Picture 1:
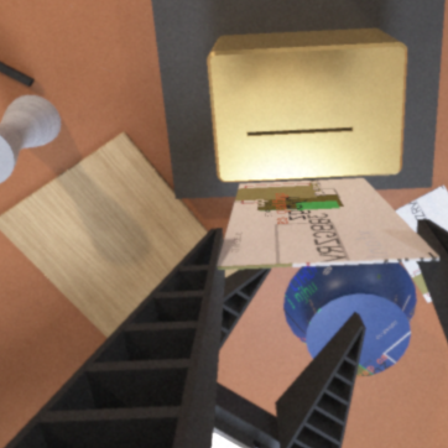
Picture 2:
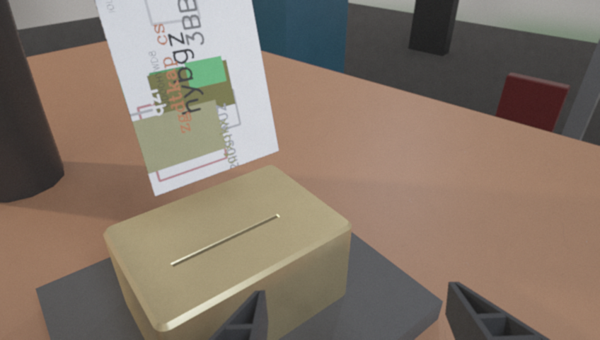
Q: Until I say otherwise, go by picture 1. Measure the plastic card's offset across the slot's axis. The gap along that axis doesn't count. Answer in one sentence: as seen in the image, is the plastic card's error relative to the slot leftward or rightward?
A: Its error is leftward.

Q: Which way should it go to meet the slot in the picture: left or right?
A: Right

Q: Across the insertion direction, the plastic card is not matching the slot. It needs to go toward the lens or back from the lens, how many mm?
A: Toward the lens, 6 mm.

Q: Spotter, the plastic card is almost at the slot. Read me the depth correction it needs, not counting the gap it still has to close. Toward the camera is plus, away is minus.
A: +6 mm

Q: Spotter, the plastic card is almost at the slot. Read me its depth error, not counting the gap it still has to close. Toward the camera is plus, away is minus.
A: -6 mm

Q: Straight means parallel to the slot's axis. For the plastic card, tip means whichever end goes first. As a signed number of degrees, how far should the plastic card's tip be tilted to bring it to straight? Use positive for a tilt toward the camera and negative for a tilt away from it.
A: +15°
